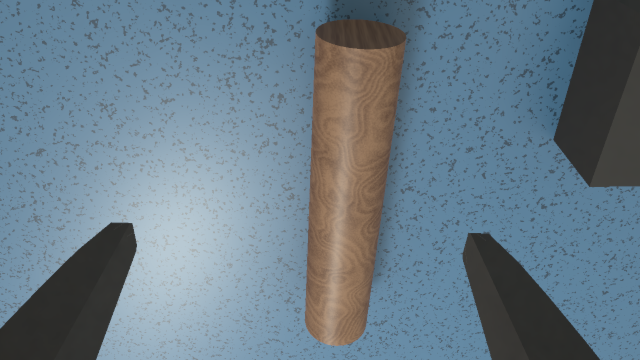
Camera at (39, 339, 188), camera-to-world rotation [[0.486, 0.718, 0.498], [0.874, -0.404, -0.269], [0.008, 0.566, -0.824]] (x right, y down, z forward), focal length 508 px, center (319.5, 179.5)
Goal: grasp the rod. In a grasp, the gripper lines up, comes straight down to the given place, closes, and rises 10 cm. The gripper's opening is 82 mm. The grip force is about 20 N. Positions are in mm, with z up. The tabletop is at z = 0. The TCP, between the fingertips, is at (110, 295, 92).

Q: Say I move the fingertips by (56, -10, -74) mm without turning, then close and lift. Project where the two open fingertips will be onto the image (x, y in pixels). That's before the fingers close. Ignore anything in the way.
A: (255, 215) and (446, 221)

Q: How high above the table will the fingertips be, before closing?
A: 18 mm

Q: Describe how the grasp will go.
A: It's held firmly, and lifts cleanly.

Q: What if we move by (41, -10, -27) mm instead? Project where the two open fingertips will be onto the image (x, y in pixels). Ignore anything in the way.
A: (215, 274) and (458, 281)

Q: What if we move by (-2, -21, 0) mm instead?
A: (64, 259) and (385, 268)
